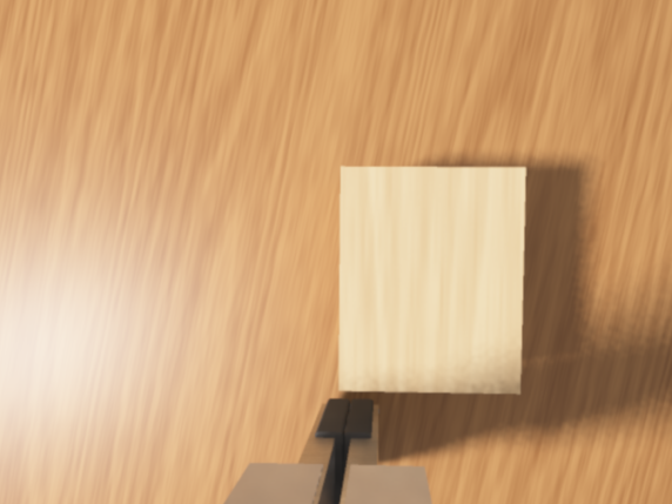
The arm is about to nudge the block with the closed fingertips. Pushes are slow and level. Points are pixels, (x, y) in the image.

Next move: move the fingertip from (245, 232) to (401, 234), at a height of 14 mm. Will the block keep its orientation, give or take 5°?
No

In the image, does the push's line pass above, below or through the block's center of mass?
Above it

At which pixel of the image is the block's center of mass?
(424, 277)
